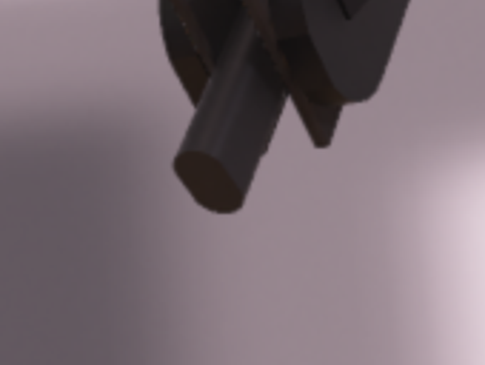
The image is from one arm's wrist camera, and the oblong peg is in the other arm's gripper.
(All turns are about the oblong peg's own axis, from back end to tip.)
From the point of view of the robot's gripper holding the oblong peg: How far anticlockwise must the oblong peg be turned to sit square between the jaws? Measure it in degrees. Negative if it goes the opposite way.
6
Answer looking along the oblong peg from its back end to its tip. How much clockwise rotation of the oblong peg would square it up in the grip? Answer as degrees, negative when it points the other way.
-6
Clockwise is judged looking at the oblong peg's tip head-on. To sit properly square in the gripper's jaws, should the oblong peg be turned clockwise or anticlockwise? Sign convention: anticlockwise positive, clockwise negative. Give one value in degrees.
-6
